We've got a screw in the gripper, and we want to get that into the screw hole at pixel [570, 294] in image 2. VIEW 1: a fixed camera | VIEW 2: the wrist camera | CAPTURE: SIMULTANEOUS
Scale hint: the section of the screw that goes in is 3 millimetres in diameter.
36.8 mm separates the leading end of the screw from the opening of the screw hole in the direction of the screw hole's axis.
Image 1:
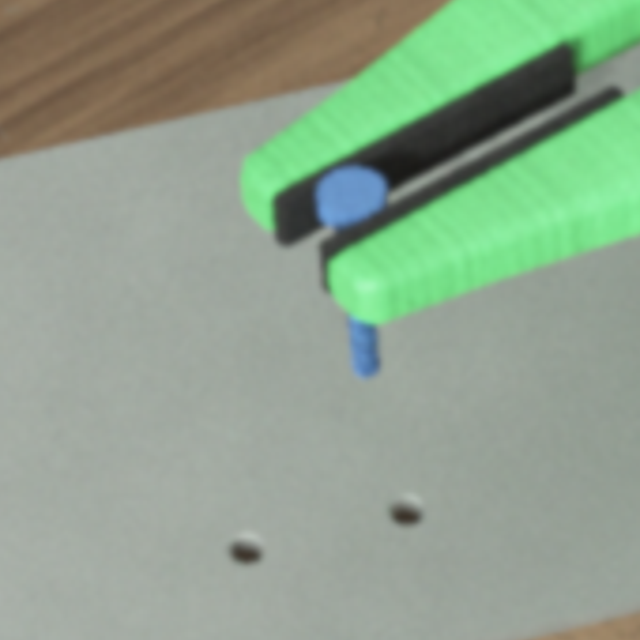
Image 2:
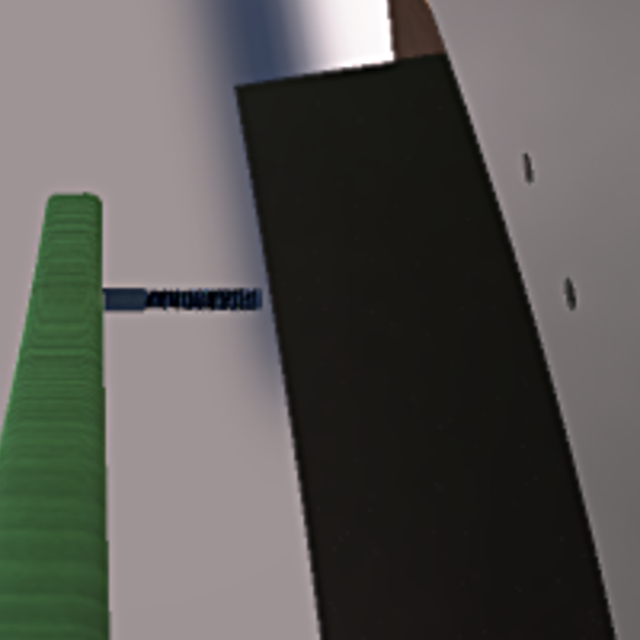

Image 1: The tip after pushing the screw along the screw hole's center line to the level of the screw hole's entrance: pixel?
[346, 547]

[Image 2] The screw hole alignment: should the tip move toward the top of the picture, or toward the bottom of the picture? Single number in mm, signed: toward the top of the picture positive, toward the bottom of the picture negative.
-5.6

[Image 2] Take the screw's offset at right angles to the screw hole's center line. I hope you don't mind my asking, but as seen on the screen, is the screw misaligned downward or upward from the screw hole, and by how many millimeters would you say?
Upward, 5.6 mm

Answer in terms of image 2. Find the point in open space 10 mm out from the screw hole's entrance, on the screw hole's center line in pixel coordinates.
[490, 308]

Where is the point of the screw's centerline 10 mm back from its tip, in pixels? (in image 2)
[179, 299]

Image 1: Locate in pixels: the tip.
[366, 368]

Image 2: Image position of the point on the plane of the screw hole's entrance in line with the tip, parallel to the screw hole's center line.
[548, 251]

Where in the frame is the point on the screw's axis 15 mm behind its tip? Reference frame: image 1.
[358, 270]

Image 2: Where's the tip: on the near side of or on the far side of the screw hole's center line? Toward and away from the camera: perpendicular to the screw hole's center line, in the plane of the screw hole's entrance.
Far side

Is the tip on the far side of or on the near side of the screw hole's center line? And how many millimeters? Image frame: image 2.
6.6 mm to the far side

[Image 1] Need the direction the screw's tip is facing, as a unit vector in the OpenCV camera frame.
[0.11, 0.68, 0.72]

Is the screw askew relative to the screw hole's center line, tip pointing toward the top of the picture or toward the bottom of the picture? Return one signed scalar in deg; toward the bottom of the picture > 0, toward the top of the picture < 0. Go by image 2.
+9

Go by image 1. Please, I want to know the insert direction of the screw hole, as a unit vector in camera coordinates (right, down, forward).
[-0.01, 0.55, 0.84]

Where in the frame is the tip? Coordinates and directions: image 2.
[260, 299]

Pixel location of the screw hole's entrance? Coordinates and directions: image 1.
[406, 510]

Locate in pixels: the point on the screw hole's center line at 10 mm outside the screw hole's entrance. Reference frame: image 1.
[413, 463]

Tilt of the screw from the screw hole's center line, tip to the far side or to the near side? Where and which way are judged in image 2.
Far side

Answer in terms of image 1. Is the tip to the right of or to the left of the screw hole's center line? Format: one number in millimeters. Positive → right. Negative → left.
-6.3

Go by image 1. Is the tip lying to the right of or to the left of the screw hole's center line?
Left
